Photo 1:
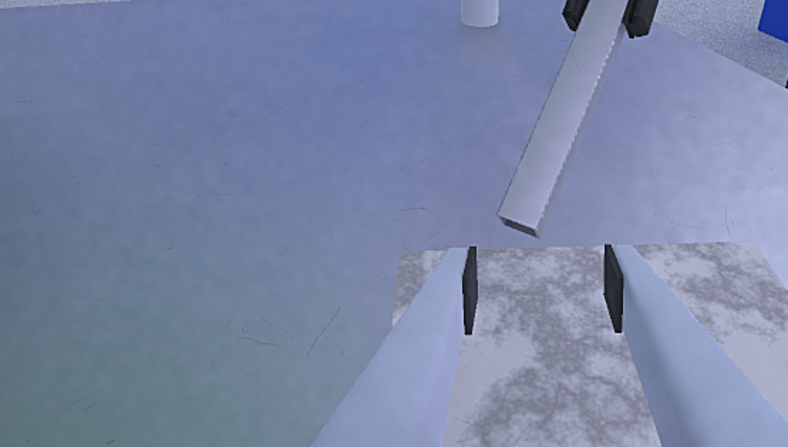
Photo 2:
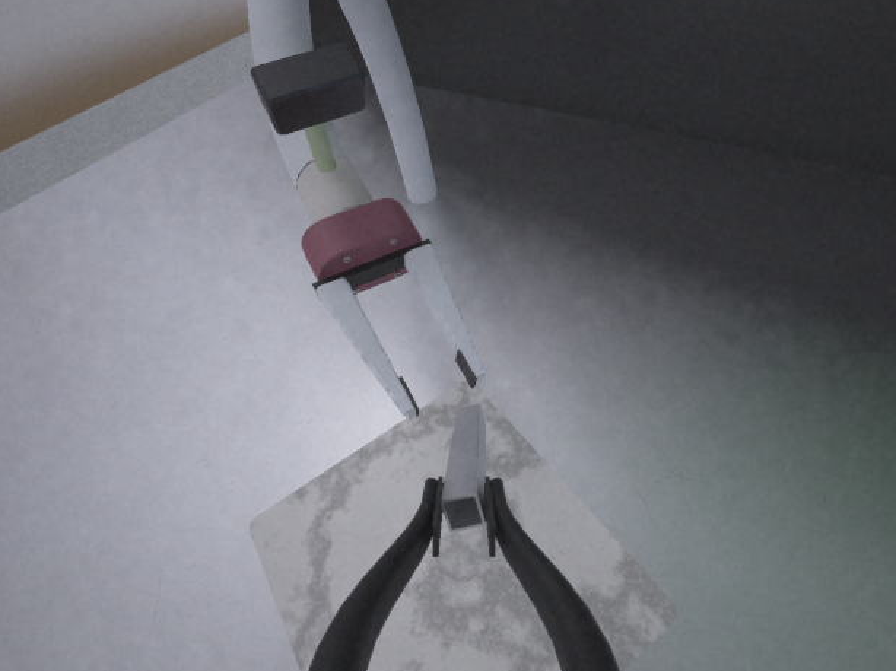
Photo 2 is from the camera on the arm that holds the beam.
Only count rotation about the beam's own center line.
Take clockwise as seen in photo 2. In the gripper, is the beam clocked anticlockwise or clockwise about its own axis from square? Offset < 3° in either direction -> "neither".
anticlockwise
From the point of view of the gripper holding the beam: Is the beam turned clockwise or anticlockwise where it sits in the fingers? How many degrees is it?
anticlockwise, 15°
